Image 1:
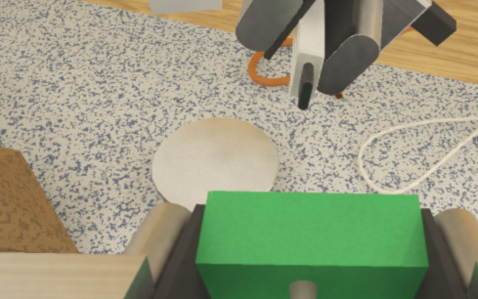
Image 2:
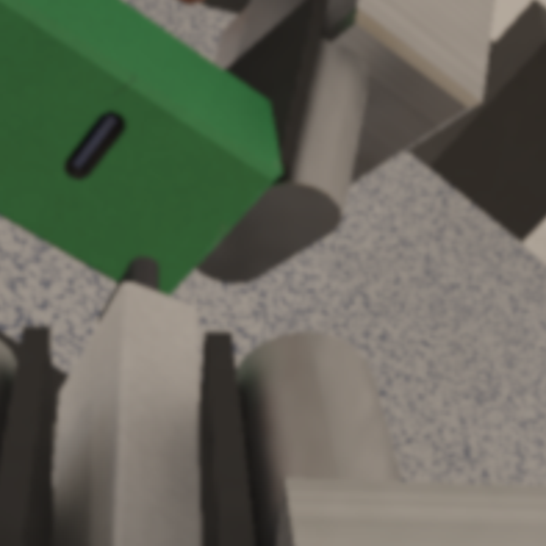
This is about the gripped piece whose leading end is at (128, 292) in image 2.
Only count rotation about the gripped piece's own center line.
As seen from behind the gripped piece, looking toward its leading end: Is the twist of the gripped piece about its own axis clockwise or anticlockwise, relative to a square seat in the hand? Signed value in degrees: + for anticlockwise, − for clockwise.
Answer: -23

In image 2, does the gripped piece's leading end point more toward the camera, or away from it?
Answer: away
